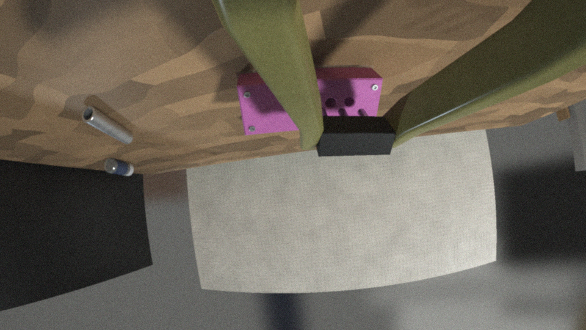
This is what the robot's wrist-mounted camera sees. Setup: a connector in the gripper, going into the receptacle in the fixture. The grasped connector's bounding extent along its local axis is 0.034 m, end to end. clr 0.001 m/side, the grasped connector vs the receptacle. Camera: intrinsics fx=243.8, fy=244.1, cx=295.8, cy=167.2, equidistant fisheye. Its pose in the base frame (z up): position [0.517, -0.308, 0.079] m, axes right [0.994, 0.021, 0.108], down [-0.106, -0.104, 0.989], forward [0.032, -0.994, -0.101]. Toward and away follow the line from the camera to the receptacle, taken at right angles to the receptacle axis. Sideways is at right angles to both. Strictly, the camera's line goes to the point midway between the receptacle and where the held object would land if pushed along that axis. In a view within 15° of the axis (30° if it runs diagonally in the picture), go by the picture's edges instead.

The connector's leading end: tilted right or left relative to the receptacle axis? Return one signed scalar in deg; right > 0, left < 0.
+1

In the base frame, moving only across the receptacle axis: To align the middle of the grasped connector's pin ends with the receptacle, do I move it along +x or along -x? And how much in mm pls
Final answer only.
4.1 mm -x
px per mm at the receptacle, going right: 1.6
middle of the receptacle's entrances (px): (330, 103)
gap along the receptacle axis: 10.4 mm

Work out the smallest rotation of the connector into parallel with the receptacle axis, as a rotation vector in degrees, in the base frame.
[3, 2, -2]
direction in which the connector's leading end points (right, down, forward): [-0.07, -0.64, 0.77]

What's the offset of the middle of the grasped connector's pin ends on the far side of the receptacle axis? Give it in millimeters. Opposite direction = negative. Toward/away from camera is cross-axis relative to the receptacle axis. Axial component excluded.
+2.3

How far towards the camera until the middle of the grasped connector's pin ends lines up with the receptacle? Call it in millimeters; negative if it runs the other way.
+2.3

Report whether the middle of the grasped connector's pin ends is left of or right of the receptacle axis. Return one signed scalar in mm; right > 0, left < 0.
+3.4

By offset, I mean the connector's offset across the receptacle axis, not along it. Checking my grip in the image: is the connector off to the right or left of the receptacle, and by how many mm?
Right, 3.4 mm
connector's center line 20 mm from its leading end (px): (350, 129)
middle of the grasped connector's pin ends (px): (341, 111)

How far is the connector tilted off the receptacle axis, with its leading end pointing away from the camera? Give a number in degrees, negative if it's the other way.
+4

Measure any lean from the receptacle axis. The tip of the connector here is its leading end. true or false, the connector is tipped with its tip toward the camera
false

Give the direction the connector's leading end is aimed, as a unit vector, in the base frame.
[0.02, -0.70, -0.71]

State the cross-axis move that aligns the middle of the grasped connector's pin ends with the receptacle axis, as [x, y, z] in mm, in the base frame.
[-4.1, 0.5, -0.3]
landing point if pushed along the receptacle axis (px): (337, 103)
